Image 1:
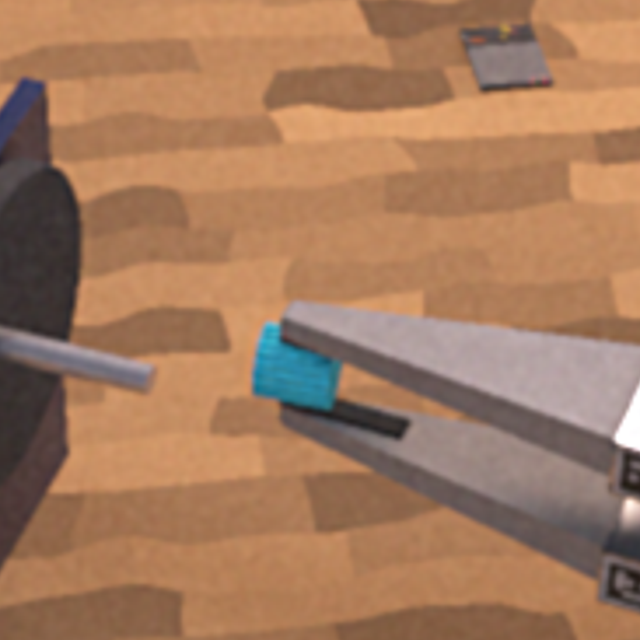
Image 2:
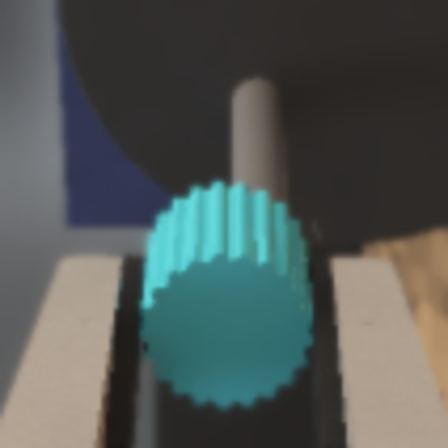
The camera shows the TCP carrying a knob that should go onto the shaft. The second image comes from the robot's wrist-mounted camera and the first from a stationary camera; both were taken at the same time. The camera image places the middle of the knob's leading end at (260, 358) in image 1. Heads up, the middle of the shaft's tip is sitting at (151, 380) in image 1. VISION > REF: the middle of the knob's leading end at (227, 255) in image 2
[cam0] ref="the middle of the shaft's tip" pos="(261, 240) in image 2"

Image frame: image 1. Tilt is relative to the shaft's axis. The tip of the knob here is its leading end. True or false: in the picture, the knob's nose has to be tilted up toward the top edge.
True
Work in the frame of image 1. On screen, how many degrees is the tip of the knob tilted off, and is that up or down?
4°, down
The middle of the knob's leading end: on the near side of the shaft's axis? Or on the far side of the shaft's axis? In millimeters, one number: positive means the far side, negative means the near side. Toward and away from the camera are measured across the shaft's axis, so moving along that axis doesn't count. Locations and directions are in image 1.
5.0
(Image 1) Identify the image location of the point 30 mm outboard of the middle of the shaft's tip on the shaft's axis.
(273, 411)
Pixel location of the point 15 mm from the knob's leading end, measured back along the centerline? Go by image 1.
(323, 370)
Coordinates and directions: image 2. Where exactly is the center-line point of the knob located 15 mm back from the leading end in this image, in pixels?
(227, 318)
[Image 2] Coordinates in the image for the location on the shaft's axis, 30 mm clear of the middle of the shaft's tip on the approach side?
(265, 377)
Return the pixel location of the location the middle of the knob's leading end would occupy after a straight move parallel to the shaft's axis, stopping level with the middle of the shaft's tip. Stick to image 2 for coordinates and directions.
(228, 160)
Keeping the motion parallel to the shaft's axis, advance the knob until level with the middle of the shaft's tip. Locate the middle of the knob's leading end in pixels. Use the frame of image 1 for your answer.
(168, 336)
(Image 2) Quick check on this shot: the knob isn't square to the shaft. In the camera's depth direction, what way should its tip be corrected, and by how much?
Toward the camera, 5°
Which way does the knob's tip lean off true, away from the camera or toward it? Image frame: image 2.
Away
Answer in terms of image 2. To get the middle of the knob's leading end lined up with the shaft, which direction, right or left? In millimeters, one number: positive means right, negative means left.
4.1
